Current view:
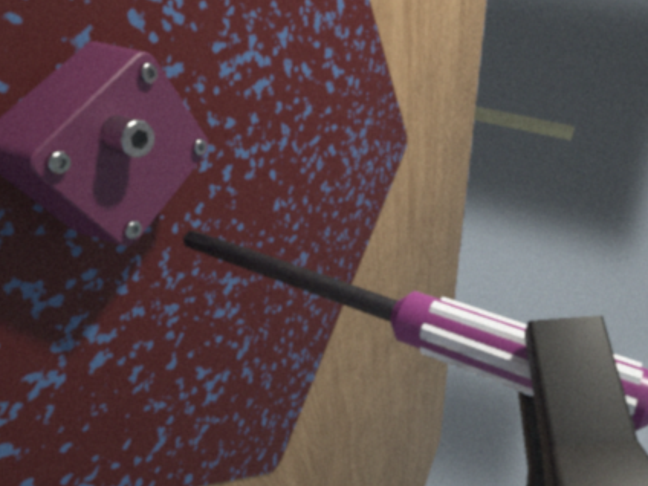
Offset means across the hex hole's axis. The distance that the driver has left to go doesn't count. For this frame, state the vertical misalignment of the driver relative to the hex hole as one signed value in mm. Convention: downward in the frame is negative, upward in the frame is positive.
-24.6 mm

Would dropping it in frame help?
No

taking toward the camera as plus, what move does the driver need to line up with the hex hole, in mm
+10.8 mm

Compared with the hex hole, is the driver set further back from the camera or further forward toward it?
Further back

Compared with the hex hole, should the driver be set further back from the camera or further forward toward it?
Further forward

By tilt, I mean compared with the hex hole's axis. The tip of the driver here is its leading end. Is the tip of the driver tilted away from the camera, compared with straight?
Yes

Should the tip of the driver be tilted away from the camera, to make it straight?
No
